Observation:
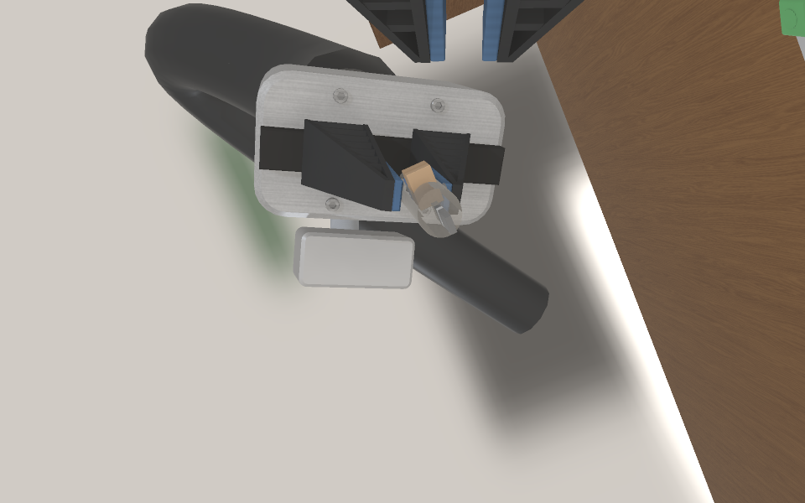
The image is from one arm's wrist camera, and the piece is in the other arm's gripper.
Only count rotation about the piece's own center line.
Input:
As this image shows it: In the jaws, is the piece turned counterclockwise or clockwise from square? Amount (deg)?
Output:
29° counterclockwise
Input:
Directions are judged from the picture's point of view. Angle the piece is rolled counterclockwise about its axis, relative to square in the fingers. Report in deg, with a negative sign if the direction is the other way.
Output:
+29
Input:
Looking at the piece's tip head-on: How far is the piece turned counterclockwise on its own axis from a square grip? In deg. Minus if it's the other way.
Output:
+29
